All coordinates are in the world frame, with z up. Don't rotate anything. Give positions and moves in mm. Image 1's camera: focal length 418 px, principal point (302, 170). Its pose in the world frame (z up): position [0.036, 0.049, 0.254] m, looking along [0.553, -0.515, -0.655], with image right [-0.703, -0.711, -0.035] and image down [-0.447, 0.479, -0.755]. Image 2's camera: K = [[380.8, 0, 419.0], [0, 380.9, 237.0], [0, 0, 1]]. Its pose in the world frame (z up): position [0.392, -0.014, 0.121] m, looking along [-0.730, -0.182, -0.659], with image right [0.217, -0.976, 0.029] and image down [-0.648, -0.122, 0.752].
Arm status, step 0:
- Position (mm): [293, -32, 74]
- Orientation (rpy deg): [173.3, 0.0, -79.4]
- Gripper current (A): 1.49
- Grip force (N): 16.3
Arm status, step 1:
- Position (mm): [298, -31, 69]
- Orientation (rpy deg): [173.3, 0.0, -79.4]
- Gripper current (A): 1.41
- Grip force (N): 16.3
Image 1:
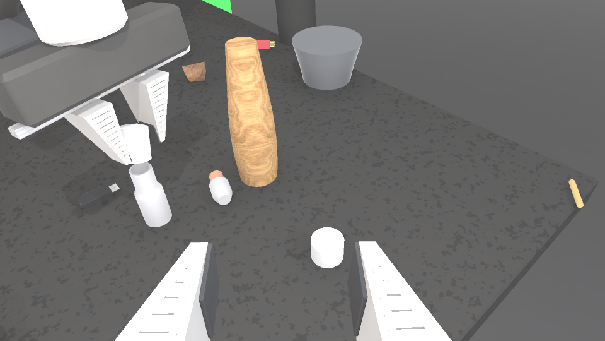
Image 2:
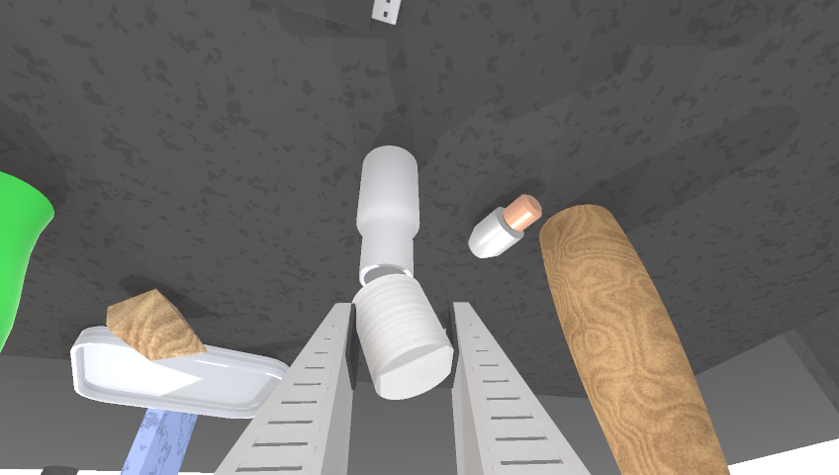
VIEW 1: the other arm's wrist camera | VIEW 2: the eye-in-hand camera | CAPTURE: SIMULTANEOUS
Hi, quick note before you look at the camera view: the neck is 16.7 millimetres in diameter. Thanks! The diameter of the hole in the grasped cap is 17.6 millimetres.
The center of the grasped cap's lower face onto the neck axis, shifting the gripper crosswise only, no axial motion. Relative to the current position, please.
[-1, 0, 0]
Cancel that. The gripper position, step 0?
[293, -32, 74]
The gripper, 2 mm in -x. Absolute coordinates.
[296, -31, 69]
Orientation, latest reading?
[173.3, 0.0, -79.4]
